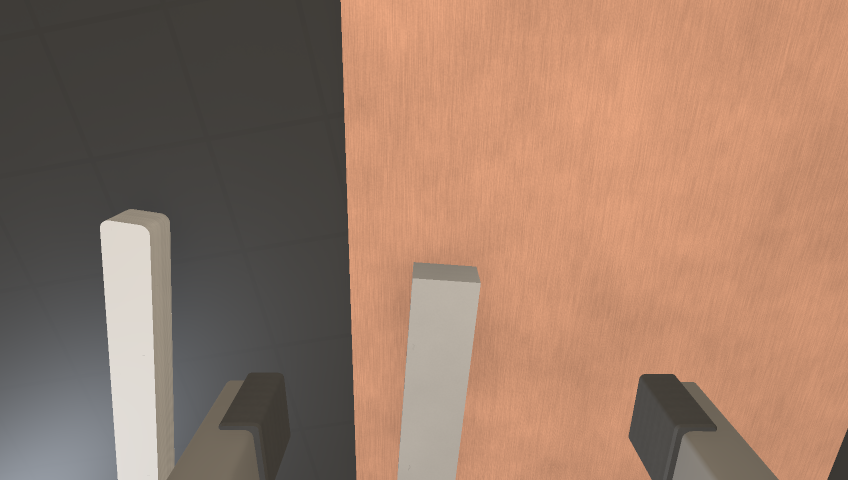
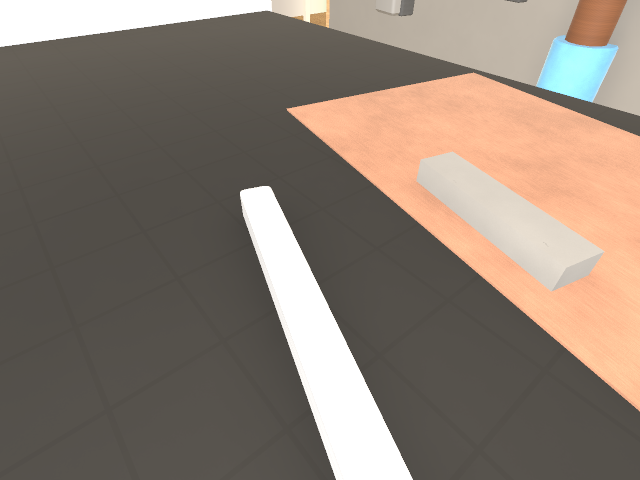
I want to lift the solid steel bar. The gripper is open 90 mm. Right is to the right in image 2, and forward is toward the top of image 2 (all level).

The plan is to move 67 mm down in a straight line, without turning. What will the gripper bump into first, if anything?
Nothing
